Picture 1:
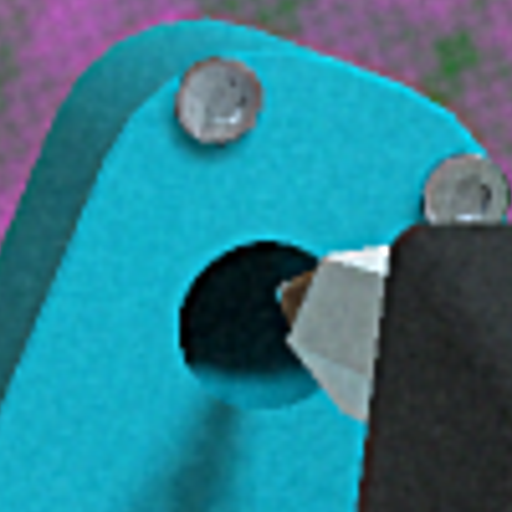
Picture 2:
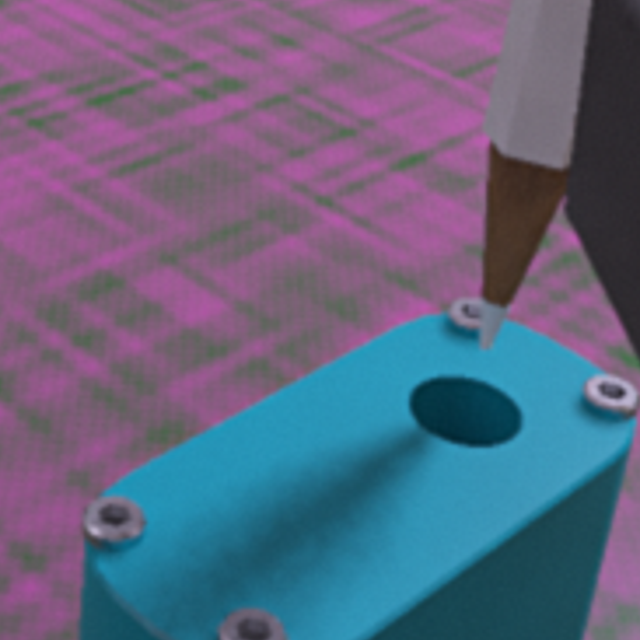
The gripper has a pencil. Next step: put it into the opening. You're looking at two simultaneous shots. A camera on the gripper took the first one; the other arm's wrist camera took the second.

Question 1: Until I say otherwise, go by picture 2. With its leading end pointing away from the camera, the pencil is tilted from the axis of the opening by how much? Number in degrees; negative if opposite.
-3
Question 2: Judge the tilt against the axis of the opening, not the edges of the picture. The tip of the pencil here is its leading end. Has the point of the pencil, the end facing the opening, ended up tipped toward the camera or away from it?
Toward the camera
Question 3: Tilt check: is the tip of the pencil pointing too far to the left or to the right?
left
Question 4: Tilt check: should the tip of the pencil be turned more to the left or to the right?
right
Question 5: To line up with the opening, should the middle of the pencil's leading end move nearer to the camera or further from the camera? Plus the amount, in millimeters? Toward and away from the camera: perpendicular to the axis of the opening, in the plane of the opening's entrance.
nearer, 3 mm
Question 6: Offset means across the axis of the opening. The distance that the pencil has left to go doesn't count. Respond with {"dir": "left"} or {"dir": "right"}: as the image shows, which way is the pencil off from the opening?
{"dir": "right"}
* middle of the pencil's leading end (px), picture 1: (285, 292)
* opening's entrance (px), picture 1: (264, 326)
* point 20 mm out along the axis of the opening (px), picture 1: (321, 378)
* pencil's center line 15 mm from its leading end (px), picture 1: (339, 312)
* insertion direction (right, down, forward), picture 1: [0.05, -0.20, 0.98]
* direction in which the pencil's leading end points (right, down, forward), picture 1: [0.01, -0.13, 0.99]
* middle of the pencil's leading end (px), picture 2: (484, 347)
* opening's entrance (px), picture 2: (465, 410)
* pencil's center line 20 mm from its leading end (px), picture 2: (526, 181)
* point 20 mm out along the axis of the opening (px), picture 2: (495, 251)
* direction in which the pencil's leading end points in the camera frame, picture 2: [-0.12, 0.91, 0.41]
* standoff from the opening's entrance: 6 mm
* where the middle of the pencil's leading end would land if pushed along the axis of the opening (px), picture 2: (475, 394)
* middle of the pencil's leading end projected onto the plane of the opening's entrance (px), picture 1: (268, 278)
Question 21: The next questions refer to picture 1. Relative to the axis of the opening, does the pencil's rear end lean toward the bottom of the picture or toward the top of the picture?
up
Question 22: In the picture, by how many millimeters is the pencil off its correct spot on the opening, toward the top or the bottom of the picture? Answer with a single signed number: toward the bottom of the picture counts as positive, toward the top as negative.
-3 mm
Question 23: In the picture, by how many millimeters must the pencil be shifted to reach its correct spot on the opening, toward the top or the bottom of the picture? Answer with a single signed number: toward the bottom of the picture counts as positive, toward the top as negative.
+3 mm
